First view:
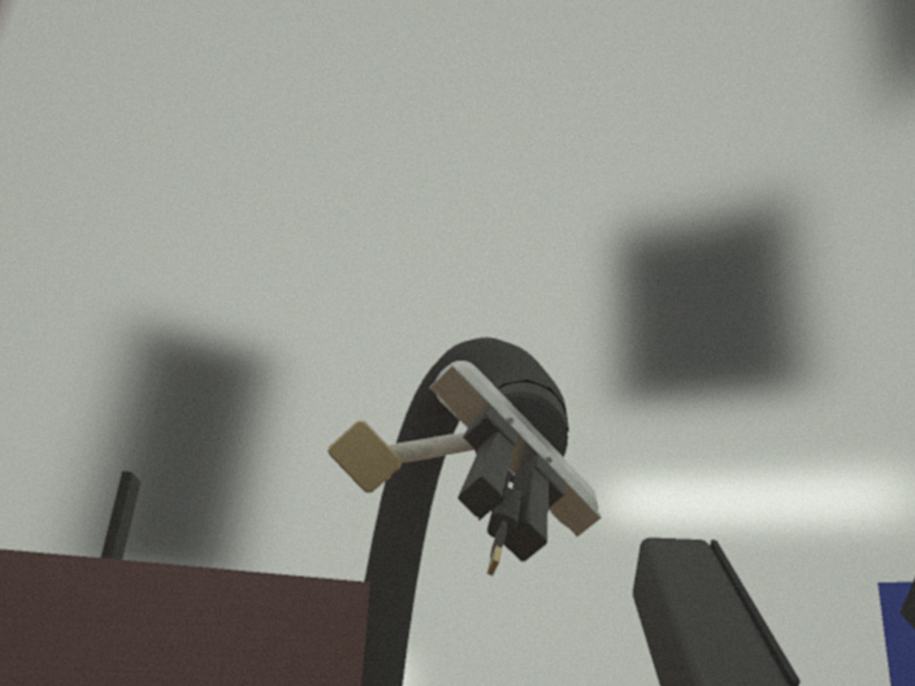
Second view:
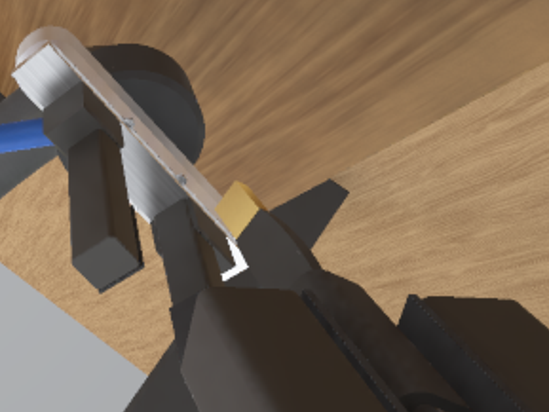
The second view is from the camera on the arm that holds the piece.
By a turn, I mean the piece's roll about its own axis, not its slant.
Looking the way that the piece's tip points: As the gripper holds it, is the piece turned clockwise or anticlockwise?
clockwise
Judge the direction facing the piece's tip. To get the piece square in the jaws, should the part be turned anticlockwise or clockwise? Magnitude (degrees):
23.0° clockwise
